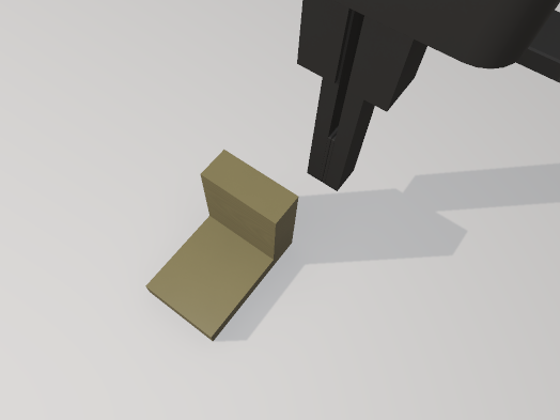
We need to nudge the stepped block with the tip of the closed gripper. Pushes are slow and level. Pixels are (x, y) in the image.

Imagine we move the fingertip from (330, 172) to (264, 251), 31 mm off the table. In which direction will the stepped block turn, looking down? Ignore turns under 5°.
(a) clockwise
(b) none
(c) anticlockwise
a
